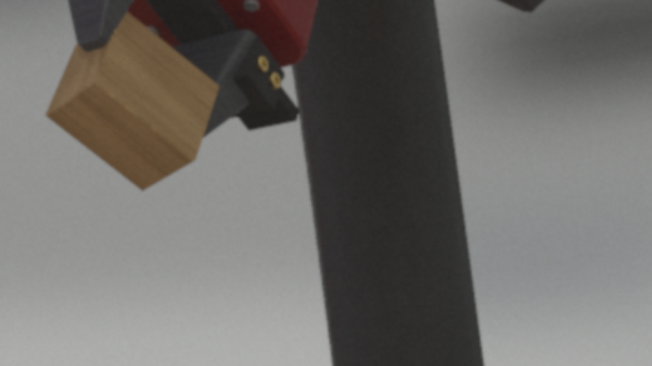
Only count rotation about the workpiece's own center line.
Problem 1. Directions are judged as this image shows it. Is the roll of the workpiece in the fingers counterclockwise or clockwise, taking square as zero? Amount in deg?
18° counterclockwise
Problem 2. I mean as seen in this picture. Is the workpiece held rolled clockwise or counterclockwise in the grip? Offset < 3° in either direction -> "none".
Counterclockwise
